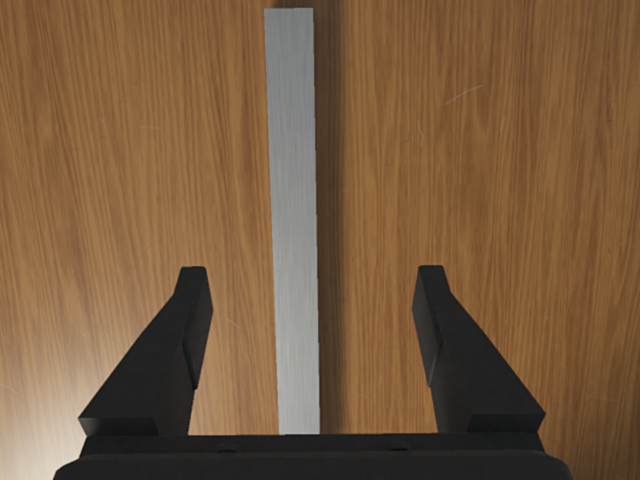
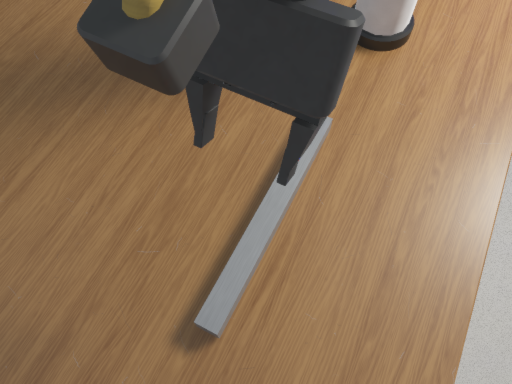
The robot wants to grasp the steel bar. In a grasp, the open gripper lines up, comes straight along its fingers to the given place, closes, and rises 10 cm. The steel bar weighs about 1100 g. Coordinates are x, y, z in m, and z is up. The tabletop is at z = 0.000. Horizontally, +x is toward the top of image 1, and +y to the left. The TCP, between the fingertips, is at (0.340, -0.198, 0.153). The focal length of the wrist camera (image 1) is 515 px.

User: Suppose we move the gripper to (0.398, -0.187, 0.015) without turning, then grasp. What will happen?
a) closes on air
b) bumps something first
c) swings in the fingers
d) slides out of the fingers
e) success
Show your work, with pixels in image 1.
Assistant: Open fingertips: (233, 101) and (348, 101)
Their height above the table: 0.015 m
Way in: clear.
The fingers overlap it by 0.010 m from their tips.
Width at the pads: 0.024 m
Once gripped, the pads press on it head-on.
Weight: about 1100 g
Center of mass: (295, 262)
That's more twist than the pads can resist.
Answer: c

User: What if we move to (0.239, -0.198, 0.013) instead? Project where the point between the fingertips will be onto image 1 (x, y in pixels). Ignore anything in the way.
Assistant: (312, 371)

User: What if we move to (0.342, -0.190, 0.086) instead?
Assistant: (292, 232)

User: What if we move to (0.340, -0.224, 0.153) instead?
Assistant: (398, 288)
